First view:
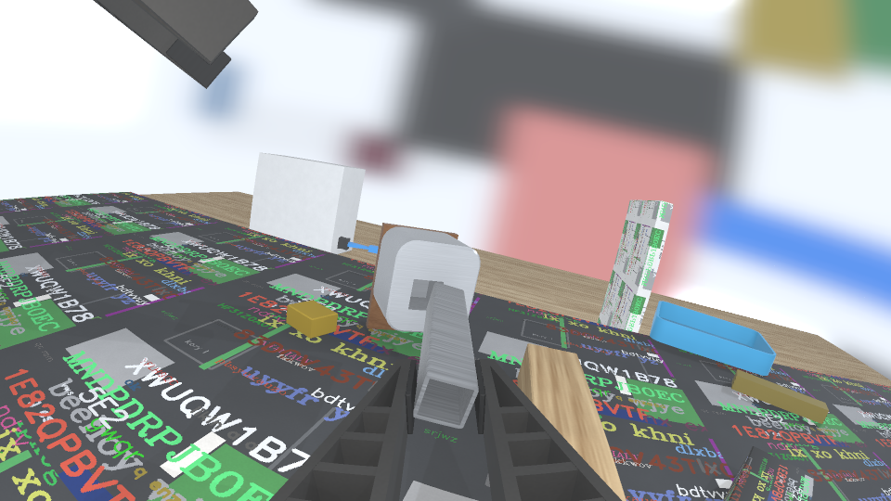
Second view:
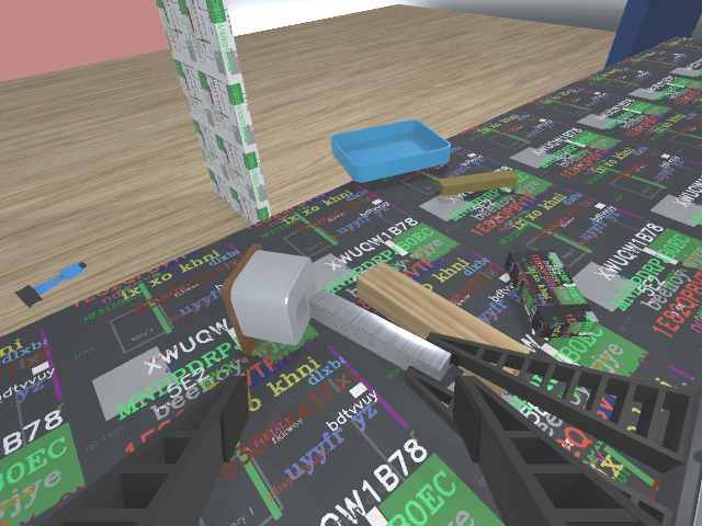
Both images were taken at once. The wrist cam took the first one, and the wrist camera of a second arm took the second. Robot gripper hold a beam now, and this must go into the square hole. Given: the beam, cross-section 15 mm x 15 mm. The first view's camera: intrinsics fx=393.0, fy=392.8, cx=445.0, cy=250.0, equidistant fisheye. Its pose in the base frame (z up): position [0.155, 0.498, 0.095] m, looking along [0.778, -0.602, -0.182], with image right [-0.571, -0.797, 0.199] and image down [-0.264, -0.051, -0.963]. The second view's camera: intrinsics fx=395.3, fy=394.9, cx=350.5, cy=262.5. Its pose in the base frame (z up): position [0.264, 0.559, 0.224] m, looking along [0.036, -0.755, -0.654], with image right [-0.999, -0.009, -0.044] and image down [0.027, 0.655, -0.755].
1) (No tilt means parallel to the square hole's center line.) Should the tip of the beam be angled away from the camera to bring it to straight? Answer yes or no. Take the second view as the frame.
no
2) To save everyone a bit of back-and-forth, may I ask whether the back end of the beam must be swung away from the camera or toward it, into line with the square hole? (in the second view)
Away
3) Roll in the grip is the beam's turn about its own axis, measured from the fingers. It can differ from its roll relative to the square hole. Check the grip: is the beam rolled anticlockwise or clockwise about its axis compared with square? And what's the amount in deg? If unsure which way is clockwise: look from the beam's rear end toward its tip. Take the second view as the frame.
Clockwise, 17 degrees
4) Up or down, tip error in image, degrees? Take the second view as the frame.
Up 16°
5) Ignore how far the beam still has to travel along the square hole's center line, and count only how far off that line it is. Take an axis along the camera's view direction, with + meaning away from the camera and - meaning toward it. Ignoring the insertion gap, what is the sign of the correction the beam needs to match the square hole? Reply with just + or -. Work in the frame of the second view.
-
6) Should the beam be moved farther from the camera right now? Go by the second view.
No
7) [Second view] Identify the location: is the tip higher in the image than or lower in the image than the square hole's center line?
Higher
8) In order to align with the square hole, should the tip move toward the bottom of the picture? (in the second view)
Yes
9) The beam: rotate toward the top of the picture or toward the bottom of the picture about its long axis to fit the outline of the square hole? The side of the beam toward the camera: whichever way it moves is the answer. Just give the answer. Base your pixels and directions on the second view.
Down
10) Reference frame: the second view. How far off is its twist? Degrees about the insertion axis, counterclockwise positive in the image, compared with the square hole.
-6
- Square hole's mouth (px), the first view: (426, 295)
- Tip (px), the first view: (445, 300)
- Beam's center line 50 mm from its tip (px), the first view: (445, 343)
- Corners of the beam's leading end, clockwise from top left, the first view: (435, 281), (464, 290), (455, 318), (426, 309)
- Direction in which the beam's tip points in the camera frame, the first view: [0.00, -0.20, 0.98]
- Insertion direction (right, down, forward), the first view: [-0.35, -0.24, 0.91]
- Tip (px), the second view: (317, 302)
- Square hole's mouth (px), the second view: (301, 309)
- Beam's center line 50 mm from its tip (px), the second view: (382, 337)
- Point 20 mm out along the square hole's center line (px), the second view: (331, 315)
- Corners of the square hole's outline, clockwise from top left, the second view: (304, 292), (307, 309), (298, 327), (295, 310)
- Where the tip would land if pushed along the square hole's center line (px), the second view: (305, 300)
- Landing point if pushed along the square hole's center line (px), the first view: (439, 294)
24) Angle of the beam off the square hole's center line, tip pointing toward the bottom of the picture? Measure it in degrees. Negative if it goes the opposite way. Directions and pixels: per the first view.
+4
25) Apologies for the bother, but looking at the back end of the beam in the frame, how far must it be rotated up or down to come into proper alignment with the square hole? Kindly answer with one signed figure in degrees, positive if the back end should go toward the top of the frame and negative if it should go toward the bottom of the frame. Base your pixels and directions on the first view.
-4°
